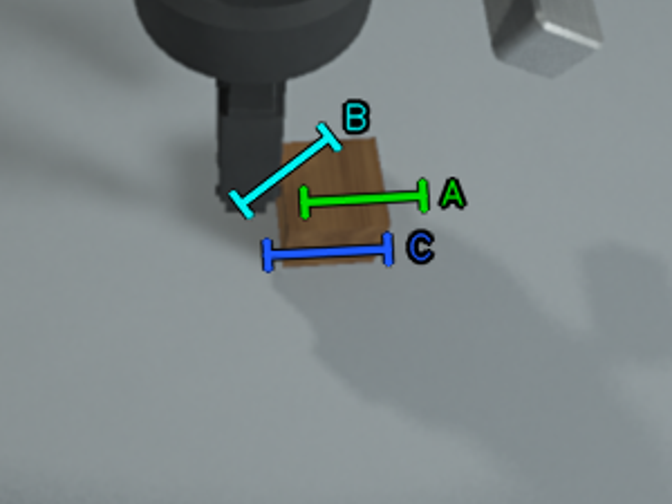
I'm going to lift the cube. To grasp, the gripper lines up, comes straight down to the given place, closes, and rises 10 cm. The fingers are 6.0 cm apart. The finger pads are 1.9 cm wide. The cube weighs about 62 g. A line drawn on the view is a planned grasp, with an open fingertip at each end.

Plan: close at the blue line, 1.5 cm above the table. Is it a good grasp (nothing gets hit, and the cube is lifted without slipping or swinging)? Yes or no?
Yes
